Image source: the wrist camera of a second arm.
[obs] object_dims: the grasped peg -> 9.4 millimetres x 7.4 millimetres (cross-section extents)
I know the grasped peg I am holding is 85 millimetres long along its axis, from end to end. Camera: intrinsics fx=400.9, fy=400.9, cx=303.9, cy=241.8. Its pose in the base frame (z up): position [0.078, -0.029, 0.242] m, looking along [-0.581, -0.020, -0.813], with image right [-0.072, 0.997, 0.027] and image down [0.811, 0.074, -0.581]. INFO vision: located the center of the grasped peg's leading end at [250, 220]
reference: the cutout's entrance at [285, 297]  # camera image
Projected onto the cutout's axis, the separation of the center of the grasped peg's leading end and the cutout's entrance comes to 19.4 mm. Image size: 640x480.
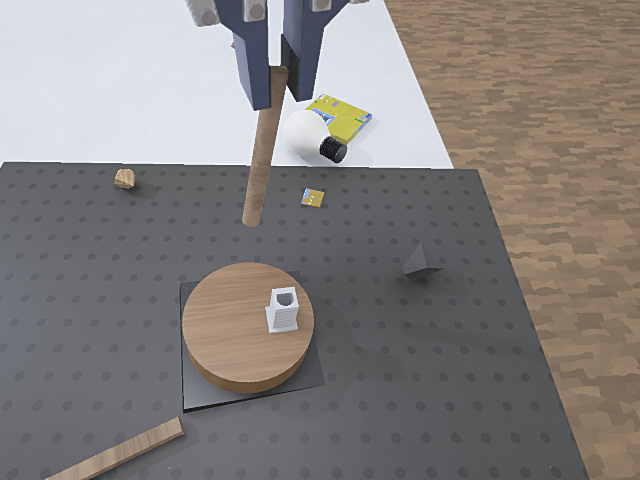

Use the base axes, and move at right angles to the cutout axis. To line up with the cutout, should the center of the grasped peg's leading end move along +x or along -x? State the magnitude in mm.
33.9 mm +x

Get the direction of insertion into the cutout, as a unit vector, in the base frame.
[0.03, -0.10, -0.99]

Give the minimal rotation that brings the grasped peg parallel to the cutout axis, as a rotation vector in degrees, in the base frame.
[5, 7, -1]

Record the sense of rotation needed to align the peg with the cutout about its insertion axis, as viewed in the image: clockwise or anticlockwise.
clockwise

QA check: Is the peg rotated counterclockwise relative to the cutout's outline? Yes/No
Yes

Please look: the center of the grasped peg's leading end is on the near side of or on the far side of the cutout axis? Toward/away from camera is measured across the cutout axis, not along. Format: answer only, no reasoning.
far side

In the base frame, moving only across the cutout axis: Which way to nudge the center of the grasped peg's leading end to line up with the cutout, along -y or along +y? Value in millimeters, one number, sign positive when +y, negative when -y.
24.1

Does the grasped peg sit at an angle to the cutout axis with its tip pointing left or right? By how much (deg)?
5° left

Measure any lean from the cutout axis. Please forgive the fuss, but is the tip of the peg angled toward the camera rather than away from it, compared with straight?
Yes

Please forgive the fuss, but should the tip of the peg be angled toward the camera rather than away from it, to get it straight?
No

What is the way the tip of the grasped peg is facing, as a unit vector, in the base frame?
[0.16, -0.18, -0.97]

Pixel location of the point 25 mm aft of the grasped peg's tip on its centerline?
[257, 185]

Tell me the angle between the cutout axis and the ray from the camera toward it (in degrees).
29

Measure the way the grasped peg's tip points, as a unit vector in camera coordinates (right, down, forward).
[-0.22, 0.68, 0.70]

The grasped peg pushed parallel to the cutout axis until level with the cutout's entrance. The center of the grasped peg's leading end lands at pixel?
[250, 242]
